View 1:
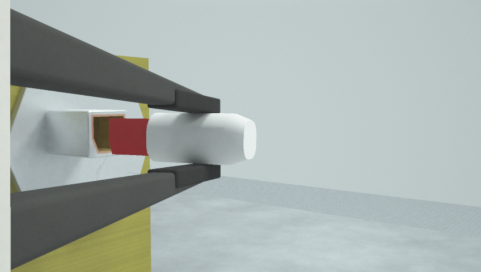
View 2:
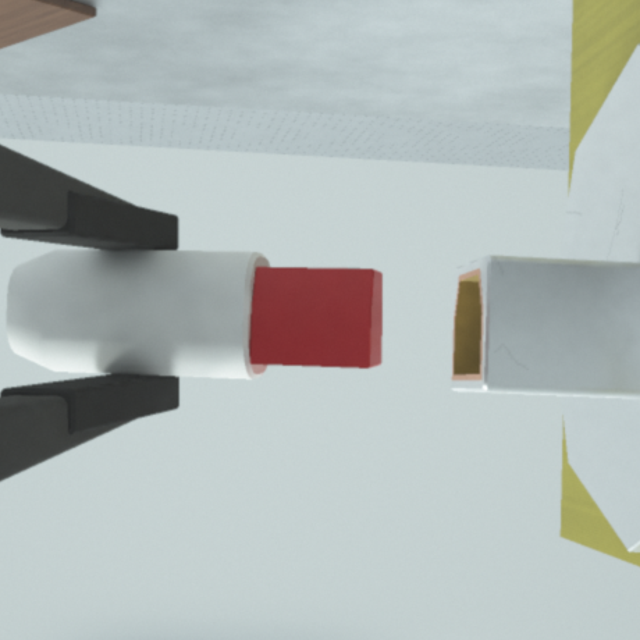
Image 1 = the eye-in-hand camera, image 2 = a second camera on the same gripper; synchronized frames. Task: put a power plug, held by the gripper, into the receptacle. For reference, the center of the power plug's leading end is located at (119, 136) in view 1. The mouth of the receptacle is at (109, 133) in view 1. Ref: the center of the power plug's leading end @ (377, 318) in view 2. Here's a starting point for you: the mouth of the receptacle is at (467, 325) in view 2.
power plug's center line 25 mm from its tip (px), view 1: (179, 137)
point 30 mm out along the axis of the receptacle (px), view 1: (162, 136)
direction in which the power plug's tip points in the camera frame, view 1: [-0.94, -0.02, 0.34]
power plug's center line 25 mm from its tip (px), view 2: (201, 313)
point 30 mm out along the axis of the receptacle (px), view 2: (260, 316)
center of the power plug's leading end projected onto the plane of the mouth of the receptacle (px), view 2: (480, 323)
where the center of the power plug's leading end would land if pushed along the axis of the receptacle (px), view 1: (95, 134)

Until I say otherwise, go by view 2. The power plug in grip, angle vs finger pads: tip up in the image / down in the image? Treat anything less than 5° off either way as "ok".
ok

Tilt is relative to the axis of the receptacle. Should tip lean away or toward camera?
away

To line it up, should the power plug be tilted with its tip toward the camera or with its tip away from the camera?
Tilt it 16° with its tip away from the camera.

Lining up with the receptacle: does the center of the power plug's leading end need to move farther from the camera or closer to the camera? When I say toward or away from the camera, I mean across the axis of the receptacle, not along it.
farther

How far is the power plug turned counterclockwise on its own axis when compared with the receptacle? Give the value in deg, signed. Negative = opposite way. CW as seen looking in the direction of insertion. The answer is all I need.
-3

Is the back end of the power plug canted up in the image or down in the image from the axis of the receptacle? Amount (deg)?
1° down
